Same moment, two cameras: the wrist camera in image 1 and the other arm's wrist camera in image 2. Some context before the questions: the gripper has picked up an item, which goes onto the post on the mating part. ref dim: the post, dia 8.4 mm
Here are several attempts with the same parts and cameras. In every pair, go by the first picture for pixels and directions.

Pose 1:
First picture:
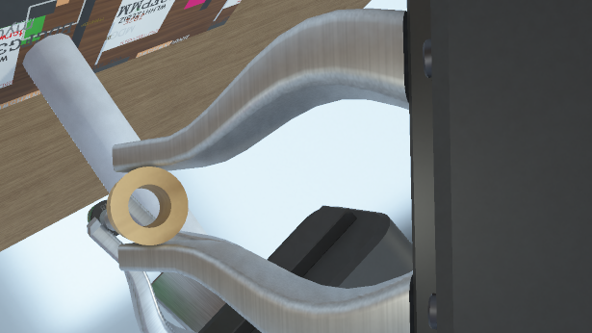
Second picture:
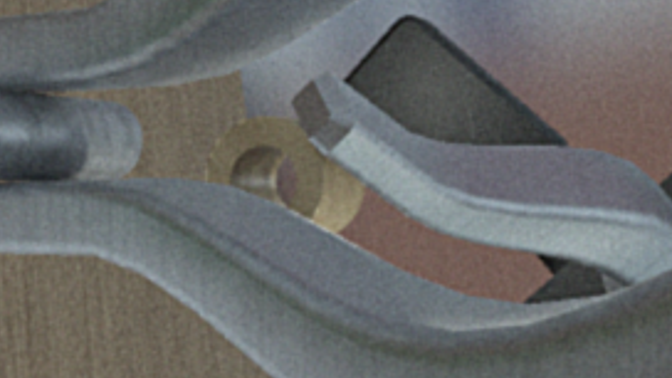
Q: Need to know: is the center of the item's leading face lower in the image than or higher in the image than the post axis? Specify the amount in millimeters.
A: Higher, 3.1 mm
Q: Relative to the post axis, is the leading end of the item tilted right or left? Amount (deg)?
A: 0°
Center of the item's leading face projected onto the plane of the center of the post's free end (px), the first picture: (126, 209)
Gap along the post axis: 41.7 mm

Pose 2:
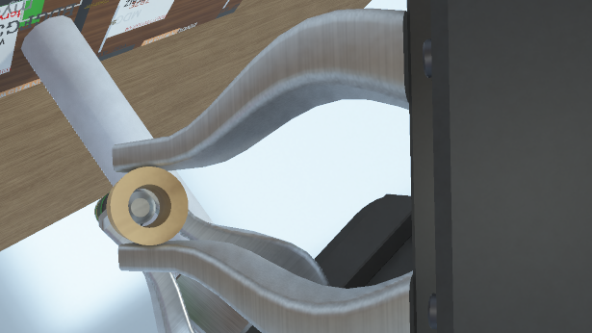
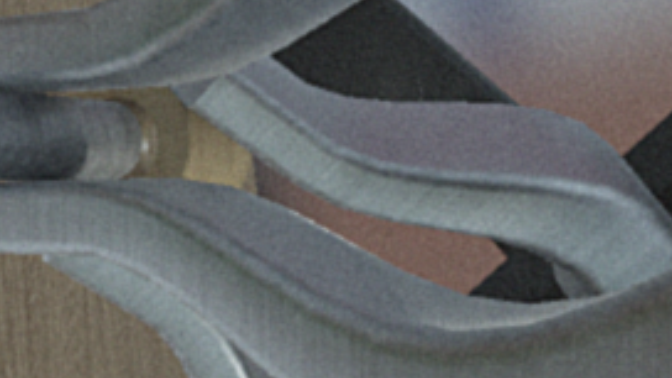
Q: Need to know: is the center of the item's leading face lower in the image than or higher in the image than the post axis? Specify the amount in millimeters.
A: 0.0 mm
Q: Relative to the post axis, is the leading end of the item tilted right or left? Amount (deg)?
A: 0°
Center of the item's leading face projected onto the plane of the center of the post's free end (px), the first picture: (140, 207)
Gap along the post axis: 0.4 mm
